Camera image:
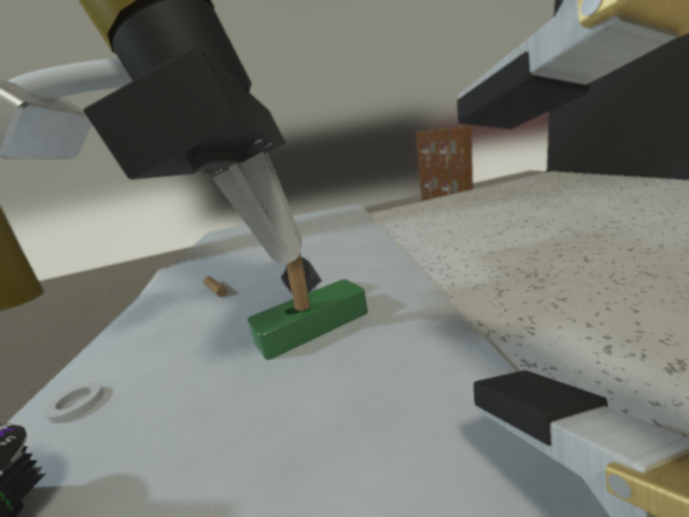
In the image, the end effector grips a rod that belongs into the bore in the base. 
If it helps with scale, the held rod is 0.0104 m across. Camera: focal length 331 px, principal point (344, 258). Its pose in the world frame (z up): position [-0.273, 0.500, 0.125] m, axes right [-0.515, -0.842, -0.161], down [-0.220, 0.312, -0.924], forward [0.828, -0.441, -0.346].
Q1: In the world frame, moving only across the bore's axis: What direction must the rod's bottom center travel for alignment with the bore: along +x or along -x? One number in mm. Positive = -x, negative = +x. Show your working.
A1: Move right ≈ -6.3 mm, along [-0.30, -0.95, 0.00]
Move to the far side ≈ 1.6 mm, along [0.95, -0.30, 0.00]
x: -6.3 × -0.3 + 1.6 × 0.95 = 3.4 mm
Final answer: -3.4

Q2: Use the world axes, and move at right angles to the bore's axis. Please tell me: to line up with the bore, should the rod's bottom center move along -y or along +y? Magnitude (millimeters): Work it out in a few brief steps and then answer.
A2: Move right ≈ -6.3 mm, along [-0.30, -0.95, 0.00]
Move to the far side ≈ 1.6 mm, along [0.95, -0.30, 0.00]
y: -6.3 × -0.95 + 1.6 × -0.3 = 5.5 mm
Final answer: +y, 5.5 mm

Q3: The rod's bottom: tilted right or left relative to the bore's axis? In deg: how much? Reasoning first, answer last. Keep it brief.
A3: Bottom at (302, 306)
30 mm back along its center line: (294, 266)
If it were straight, that would be at (293, 266)
The difference has a component of 1.8 px right
At about 1.54 px/mm, that's 1.8 / 1.54 = 1.2 mm
Its top leans asin(1.2 / 30) = 2° that way, so its bottom points left
Final answer: Left, 2°

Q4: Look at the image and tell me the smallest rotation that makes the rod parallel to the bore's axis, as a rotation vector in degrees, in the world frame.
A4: [-2, 1, 0]

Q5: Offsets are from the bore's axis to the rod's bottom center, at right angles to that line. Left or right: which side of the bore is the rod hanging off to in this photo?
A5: right

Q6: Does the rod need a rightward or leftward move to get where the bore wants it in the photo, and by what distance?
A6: Leftward, 6.3 mm

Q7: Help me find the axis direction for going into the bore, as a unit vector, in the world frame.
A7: [0.00, 0.00, -1.00]
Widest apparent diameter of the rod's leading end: 15 px
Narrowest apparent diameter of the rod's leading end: 7 px
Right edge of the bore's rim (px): (301, 307)
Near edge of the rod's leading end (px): (303, 309)
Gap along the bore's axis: 1.7 mm
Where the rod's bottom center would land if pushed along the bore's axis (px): (302, 308)
